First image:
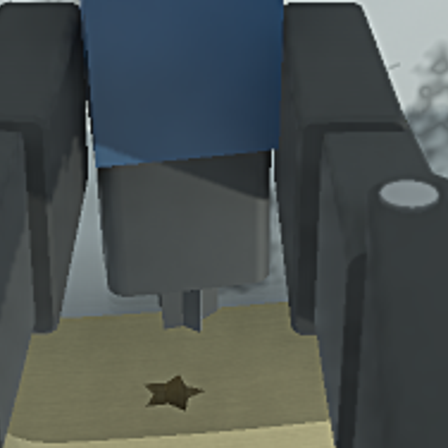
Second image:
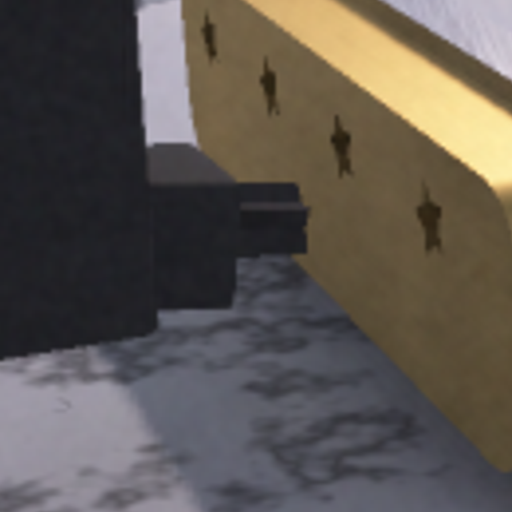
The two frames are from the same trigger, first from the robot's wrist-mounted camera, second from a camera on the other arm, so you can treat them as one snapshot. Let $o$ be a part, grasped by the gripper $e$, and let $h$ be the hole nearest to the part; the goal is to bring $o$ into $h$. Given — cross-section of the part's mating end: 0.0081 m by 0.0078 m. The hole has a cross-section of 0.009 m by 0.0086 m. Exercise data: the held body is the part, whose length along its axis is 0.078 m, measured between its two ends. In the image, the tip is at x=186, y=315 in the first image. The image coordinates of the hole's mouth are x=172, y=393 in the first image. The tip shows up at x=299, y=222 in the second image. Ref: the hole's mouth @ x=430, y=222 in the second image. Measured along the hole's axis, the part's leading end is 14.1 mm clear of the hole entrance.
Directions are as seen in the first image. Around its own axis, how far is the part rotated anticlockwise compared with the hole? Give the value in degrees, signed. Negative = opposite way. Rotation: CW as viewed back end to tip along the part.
2.1
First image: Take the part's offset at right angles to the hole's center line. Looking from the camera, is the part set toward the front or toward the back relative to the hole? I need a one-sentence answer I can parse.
It is set toward the front.
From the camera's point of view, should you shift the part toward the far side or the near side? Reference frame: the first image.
The far side
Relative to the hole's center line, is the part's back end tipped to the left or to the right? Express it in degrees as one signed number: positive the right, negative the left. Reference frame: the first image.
-0.2
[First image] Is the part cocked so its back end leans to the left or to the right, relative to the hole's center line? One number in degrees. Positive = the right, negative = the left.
-0.2
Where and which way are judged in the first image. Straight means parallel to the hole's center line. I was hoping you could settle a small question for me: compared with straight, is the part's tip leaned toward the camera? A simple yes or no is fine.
No
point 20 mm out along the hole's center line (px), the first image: x=167, y=273
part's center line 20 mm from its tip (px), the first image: x=182, y=195
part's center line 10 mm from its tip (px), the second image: x=210, y=224
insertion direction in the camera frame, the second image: [0.95, -0.17, 0.25]
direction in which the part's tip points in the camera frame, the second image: [0.95, -0.04, 0.32]
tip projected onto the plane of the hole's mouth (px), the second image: x=422, y=202
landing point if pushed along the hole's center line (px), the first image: x=189, y=398
